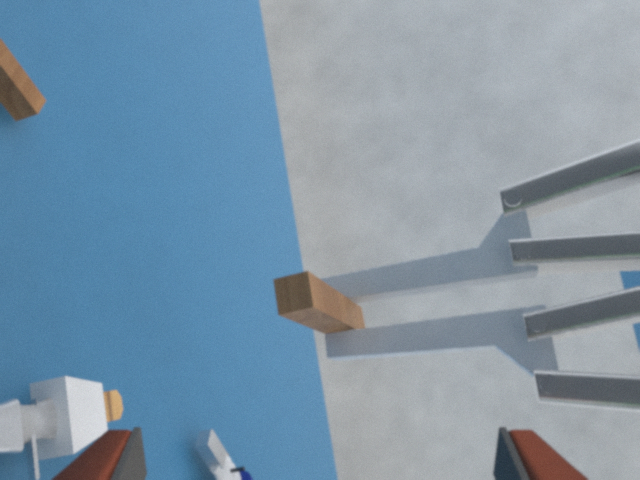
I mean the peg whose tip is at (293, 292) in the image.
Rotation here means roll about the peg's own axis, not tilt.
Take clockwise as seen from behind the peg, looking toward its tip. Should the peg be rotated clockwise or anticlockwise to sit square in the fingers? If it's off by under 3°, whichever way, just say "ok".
Anticlockwise

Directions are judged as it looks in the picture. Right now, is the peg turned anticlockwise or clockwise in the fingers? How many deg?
Anticlockwise, 4°
